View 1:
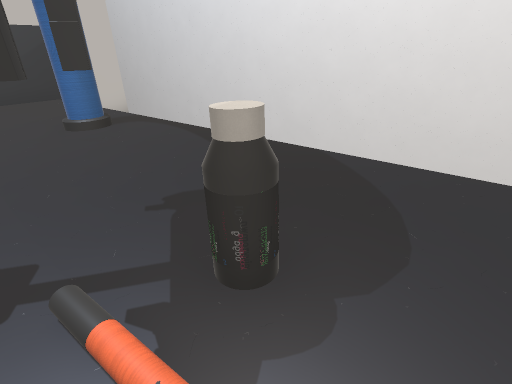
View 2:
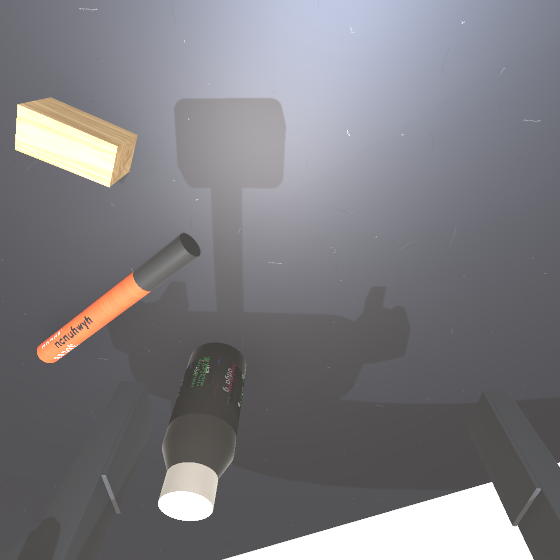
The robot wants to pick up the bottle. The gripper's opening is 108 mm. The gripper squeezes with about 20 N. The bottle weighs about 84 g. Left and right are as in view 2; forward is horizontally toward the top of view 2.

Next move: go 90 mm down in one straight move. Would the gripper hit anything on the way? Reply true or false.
false
